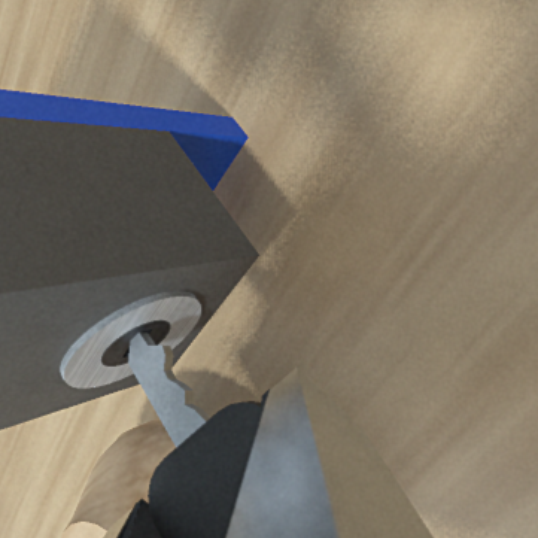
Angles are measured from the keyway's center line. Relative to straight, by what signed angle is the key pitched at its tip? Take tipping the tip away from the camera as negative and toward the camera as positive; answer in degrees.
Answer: -2°
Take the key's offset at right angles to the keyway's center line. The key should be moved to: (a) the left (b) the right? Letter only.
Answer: a
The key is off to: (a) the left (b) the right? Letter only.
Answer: b
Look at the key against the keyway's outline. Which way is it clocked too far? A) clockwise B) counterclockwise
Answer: A
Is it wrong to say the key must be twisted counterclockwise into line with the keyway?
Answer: No
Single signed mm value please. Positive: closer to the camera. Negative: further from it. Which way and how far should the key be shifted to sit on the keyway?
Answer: -2.6
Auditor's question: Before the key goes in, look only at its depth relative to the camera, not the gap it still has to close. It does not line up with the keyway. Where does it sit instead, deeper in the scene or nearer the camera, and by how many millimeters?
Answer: Nearer the camera, 2.6 mm
